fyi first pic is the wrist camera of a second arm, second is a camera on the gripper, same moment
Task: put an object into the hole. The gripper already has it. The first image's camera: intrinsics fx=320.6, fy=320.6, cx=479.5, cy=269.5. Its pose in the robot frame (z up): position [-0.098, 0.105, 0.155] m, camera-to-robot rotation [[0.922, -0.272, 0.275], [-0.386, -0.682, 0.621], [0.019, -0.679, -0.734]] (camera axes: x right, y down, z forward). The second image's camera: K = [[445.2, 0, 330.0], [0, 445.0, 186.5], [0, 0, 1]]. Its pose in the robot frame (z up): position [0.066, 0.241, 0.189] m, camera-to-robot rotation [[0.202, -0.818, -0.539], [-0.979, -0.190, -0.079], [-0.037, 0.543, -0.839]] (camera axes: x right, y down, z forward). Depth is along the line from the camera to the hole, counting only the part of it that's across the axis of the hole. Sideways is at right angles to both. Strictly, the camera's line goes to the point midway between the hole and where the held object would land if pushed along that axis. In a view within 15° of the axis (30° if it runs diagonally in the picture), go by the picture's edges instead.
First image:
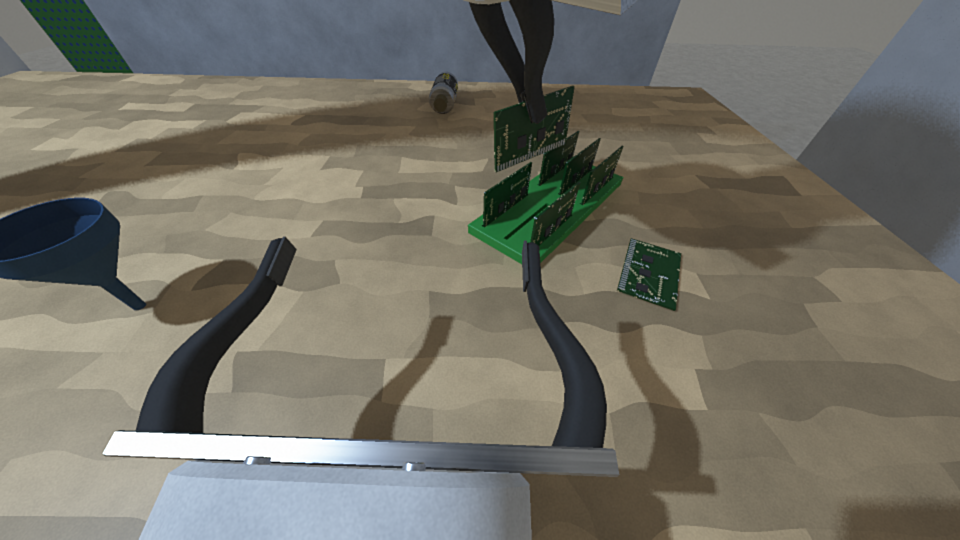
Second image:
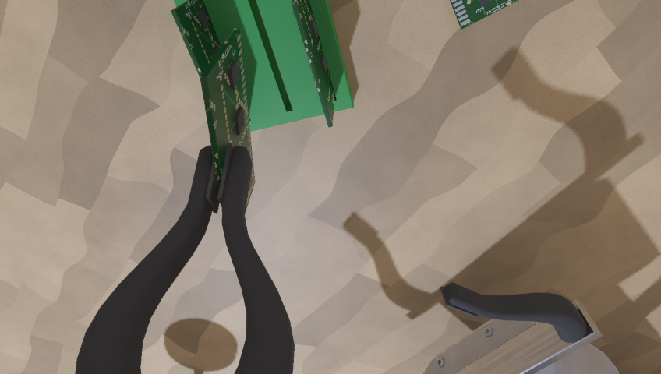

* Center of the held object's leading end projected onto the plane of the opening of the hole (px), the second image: [270, 64]

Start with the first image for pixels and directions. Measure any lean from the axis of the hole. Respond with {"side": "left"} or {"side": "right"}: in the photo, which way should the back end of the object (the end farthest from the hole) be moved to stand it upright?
{"side": "right"}

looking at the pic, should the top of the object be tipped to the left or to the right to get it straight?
right
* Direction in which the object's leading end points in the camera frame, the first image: [0.05, 0.66, 0.75]

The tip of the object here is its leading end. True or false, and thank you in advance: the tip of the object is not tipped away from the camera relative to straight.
False

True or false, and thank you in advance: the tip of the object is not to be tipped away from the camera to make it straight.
True
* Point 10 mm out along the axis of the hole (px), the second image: [264, 57]
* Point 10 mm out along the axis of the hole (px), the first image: [529, 209]
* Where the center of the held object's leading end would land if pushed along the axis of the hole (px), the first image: [522, 223]
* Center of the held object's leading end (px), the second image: [246, 113]
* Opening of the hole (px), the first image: [528, 220]
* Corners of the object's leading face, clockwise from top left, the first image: [495, 171], [563, 143], [564, 144], [497, 172]
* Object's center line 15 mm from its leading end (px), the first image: [533, 133]
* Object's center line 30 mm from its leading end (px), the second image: [222, 166]
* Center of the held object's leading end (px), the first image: [531, 157]

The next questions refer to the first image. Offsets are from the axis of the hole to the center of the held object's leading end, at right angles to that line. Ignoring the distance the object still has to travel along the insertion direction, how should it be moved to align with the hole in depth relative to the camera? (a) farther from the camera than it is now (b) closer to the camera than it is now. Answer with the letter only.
a

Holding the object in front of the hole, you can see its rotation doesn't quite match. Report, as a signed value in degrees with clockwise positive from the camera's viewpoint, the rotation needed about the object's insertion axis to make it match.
-16 degrees

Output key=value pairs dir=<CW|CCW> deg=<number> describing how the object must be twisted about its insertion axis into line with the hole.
dir=CCW deg=16
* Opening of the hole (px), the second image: [268, 50]
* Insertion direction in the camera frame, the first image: [-0.02, 0.68, 0.73]

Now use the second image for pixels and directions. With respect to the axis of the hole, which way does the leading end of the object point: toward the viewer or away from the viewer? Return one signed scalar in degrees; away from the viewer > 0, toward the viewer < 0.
-4

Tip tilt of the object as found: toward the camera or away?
As found, the tip is tilted 4° toward the camera.
